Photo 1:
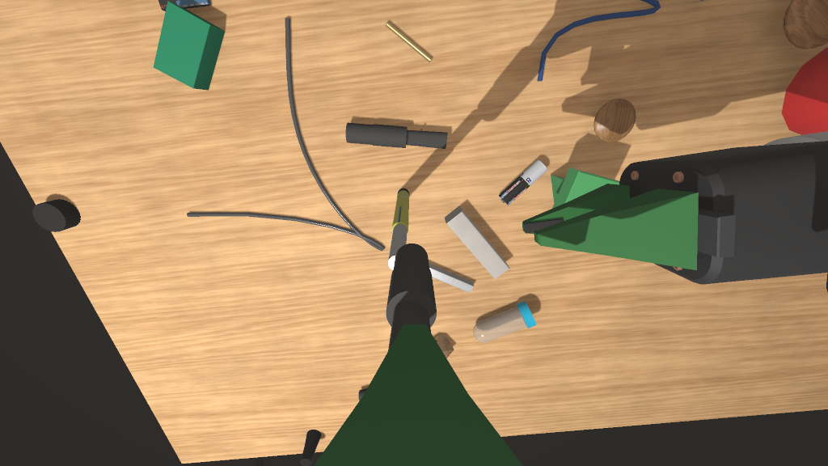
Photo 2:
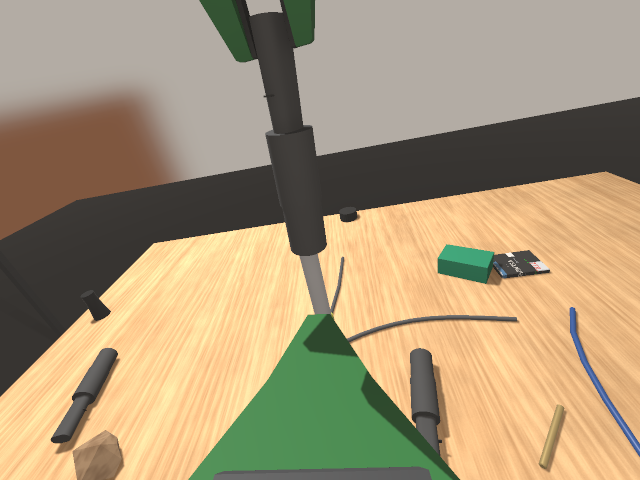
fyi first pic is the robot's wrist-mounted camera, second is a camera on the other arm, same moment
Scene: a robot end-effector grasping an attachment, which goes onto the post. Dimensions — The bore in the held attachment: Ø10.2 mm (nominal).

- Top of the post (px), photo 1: [396, 263]
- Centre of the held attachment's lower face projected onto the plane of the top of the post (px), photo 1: [411, 257]
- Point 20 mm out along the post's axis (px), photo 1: [395, 281]
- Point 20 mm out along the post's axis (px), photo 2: [296, 206]
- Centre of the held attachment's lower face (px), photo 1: [411, 258]
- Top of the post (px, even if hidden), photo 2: [305, 242]
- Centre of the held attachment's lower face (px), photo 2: [308, 246]
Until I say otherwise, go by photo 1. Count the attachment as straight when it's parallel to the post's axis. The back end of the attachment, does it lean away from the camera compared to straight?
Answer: No
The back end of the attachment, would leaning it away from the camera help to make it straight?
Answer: Yes
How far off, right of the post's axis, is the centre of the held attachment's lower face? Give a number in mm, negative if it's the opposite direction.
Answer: +8
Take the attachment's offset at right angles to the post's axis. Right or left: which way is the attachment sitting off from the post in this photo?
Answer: right
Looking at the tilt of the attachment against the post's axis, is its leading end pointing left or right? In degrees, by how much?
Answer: 0 degrees
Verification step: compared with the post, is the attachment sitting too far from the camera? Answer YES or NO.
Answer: NO
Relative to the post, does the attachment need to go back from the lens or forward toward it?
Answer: Back from the lens, 4 mm.
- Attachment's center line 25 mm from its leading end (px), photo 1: [411, 278]
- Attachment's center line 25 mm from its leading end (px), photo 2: [300, 198]
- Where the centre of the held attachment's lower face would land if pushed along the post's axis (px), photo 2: [309, 249]
